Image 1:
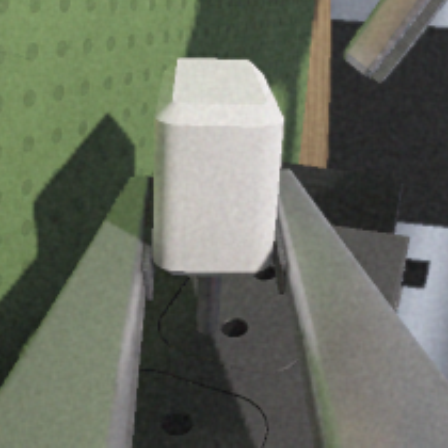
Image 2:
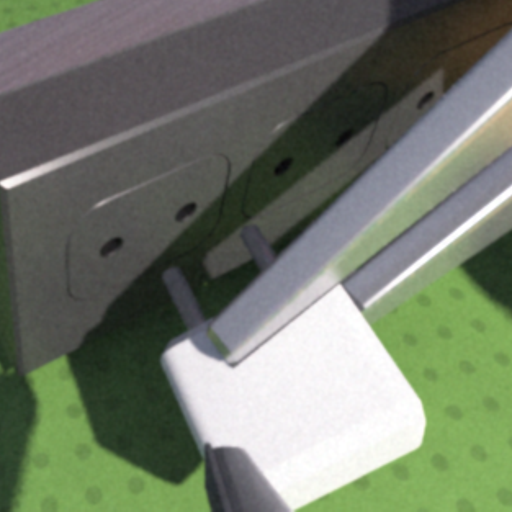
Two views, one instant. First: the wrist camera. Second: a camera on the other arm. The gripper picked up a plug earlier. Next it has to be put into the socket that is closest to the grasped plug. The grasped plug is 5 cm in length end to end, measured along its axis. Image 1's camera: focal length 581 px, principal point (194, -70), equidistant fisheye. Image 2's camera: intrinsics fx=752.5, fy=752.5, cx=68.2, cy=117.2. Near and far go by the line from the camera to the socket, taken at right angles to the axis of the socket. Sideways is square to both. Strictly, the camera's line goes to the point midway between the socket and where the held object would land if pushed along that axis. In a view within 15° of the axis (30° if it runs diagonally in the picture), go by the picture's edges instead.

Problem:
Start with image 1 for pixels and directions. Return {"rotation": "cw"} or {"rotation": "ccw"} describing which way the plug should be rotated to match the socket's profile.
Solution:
{"rotation": "cw"}
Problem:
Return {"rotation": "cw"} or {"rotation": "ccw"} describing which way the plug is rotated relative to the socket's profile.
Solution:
{"rotation": "ccw"}
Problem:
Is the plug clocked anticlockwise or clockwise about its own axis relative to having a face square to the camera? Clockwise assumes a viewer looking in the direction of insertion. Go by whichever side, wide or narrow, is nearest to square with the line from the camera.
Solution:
anticlockwise
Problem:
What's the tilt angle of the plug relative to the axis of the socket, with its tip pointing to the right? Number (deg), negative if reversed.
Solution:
-4
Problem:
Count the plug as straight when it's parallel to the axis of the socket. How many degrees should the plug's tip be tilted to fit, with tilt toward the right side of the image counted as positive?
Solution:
4°
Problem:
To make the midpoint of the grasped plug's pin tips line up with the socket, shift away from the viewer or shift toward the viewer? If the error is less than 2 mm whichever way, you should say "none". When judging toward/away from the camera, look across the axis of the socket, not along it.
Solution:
away
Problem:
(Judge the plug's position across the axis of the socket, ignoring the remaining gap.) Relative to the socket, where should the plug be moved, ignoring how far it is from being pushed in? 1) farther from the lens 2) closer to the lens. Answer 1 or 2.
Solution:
1
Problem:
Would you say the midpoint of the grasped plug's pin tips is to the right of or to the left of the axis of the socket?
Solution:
left
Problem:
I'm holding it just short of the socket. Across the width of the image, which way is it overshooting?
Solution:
To the left.
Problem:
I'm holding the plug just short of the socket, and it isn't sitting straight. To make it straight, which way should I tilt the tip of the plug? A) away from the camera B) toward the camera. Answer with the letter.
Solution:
A
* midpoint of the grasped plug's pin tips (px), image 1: (206, 301)
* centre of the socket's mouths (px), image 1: (250, 298)
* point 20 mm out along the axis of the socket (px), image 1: (250, 234)
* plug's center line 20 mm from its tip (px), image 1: (210, 221)
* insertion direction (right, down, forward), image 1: [0.05, 0.98, 0.19]
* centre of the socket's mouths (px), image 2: (149, 229)
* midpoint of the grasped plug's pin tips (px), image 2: (208, 251)
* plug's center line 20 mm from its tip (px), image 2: (252, 329)
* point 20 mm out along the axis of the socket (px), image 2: (206, 299)
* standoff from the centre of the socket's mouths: 7.6 mm
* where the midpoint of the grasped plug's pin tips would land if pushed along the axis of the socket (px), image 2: (188, 226)
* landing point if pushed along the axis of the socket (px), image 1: (207, 324)
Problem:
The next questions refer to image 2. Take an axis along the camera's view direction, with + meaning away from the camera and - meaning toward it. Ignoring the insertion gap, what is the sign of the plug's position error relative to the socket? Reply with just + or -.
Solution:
+
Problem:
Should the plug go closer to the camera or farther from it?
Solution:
Closer
